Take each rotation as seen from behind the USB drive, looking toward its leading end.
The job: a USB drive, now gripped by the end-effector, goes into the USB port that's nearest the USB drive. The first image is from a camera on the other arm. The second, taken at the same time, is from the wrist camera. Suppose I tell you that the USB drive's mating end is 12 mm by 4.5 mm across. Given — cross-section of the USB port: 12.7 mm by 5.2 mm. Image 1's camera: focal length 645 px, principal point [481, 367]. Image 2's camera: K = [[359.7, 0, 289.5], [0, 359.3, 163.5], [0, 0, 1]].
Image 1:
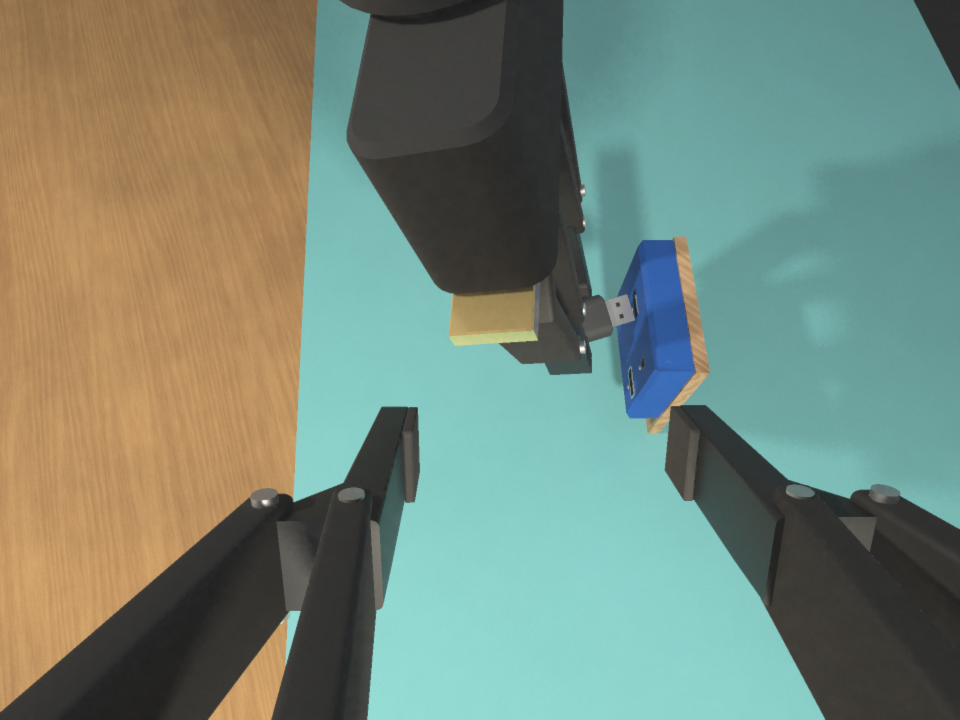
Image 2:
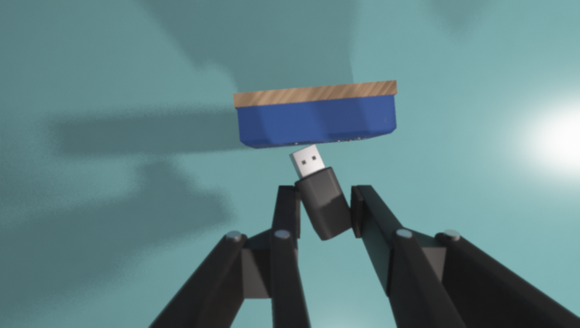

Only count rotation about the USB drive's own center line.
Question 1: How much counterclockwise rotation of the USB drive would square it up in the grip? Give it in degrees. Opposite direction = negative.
21
